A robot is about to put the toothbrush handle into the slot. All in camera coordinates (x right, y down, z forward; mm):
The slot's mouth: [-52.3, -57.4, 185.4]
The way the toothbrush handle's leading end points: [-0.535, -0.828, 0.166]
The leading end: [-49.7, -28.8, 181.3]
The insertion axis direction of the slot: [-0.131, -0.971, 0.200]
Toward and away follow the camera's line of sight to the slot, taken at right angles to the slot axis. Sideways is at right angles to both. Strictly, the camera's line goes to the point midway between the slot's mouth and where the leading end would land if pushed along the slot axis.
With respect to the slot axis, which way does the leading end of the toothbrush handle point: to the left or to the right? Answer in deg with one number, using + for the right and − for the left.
-24
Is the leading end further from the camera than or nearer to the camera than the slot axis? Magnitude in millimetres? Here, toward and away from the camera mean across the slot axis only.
Further, 2 mm
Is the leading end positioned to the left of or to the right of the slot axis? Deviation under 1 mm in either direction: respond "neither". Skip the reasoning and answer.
neither
